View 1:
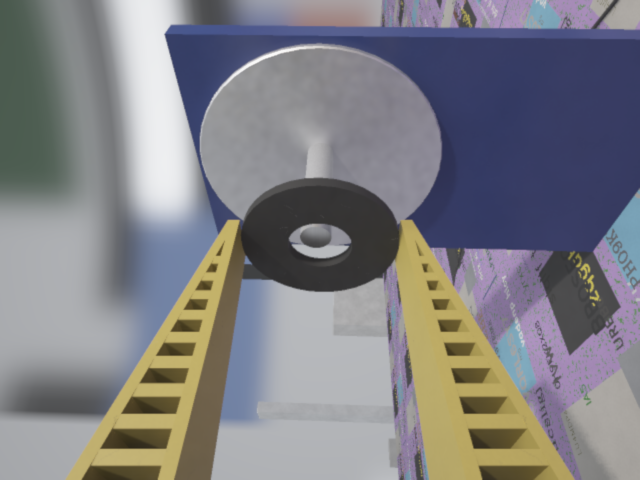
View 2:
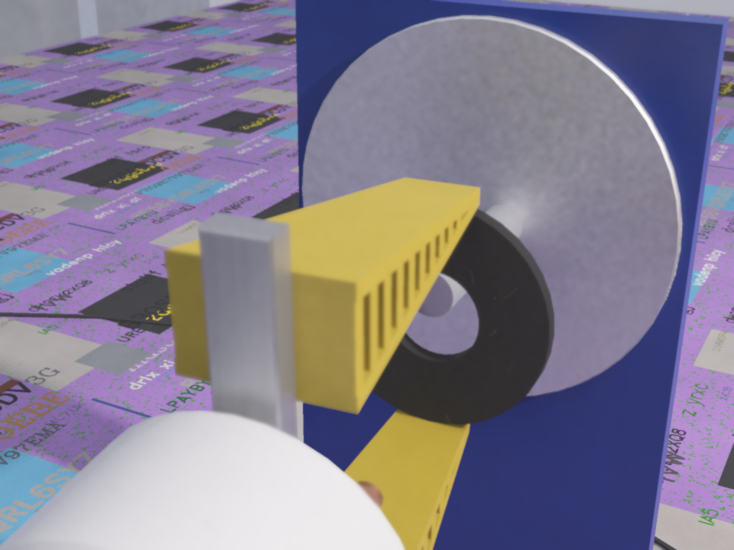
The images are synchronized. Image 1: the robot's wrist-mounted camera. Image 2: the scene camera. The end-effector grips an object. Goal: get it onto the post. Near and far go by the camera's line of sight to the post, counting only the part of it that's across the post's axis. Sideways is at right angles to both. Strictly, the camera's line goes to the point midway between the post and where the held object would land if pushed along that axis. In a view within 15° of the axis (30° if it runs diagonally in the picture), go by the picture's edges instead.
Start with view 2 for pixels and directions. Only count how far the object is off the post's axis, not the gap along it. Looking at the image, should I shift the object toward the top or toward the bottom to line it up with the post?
Shift it toward the top of the image.

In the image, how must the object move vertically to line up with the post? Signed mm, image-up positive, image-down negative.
+4 mm

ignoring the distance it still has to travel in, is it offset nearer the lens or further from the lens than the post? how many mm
nearer the lens, 1 mm

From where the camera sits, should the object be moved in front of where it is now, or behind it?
behind
